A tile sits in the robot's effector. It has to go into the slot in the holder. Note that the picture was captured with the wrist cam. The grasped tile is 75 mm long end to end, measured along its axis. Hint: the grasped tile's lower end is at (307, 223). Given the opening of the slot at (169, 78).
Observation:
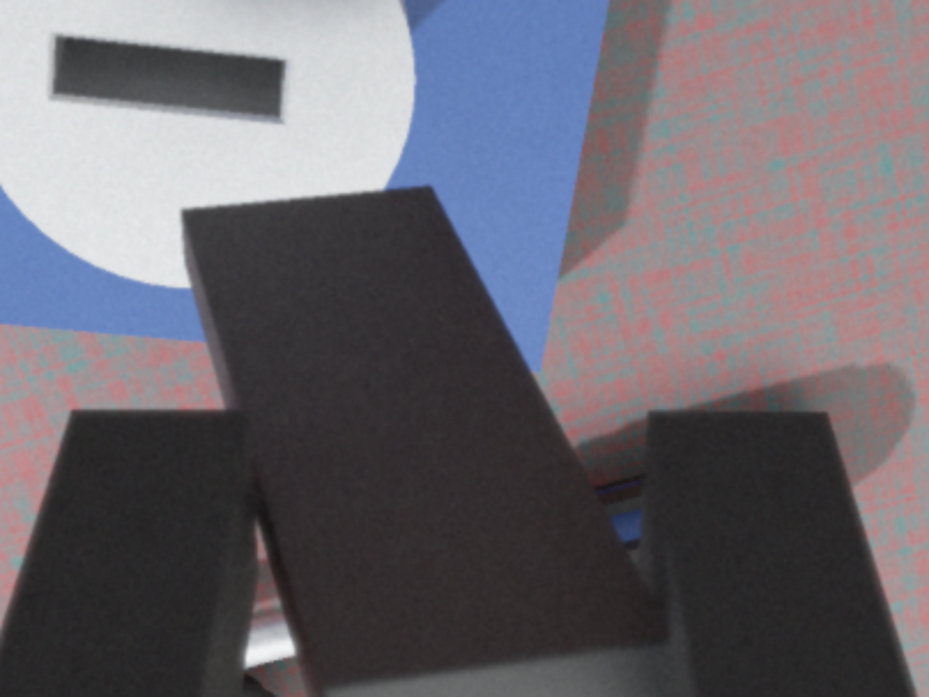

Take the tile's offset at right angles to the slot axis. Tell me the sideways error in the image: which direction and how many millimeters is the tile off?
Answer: Right, 14.7 mm
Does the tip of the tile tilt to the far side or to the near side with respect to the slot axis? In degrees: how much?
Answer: 1° to the near side
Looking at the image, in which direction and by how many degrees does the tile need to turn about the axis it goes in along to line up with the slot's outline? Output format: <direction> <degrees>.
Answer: clockwise 8
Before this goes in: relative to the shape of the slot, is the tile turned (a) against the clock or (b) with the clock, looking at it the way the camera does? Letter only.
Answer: a
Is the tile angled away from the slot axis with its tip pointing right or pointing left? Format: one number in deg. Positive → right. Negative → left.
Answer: -9
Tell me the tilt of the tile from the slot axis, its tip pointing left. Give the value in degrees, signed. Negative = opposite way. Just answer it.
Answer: 9
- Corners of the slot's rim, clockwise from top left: (54, 37), (286, 62), (280, 119), (52, 95)
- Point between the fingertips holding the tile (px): (448, 485)
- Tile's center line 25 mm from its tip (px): (357, 345)
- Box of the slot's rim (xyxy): [52, 37, 286, 119]
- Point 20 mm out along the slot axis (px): (161, 148)
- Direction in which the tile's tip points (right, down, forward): [-0.22, -0.56, 0.80]
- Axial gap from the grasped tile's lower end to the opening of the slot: 37.0 mm
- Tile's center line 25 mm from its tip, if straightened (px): (312, 342)
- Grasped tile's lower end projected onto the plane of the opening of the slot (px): (302, 86)
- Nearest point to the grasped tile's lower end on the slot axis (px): (154, 215)
